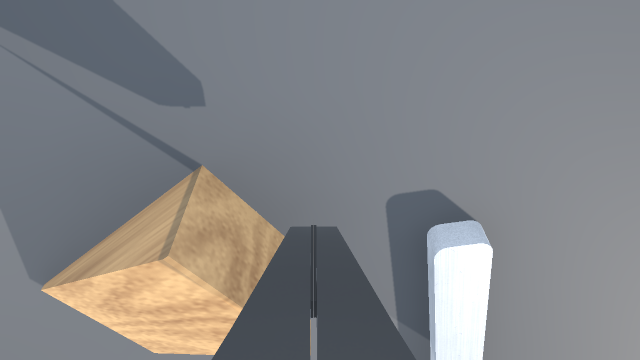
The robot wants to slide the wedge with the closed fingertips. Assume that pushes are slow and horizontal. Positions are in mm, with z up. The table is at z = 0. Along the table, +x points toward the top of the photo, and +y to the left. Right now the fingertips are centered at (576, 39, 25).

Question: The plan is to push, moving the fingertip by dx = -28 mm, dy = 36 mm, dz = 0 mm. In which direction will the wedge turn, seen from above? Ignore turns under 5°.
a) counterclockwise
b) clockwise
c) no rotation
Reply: c

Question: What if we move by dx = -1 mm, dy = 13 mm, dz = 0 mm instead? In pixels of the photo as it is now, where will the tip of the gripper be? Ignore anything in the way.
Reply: (268, 236)

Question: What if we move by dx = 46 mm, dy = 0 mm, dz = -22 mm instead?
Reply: (313, 51)
